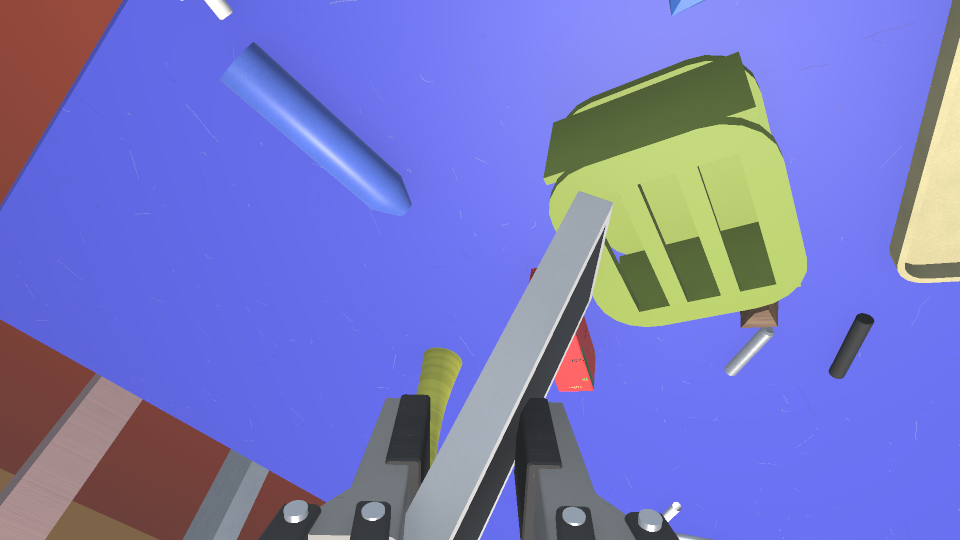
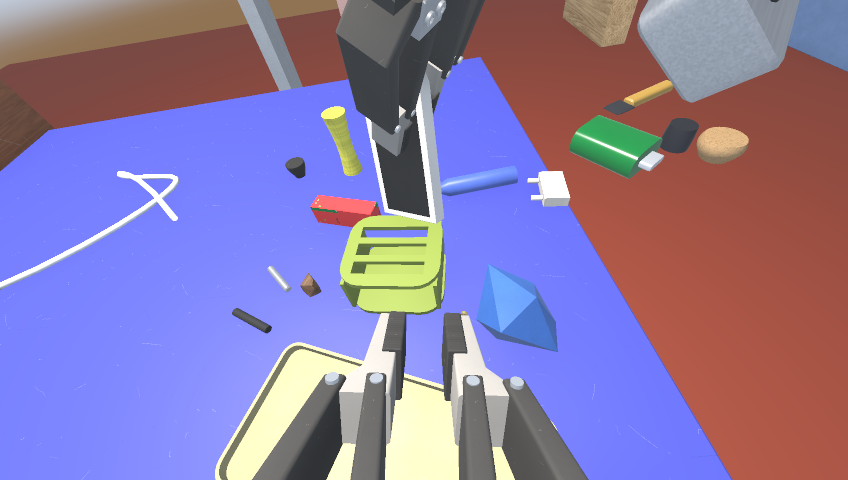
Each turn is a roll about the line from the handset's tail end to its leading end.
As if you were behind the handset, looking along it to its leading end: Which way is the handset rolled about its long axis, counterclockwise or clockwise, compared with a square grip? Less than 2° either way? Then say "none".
Counterclockwise
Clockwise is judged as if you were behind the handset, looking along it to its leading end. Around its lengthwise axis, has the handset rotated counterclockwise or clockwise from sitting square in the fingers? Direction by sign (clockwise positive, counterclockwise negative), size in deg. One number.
-5
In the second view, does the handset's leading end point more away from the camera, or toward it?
Away
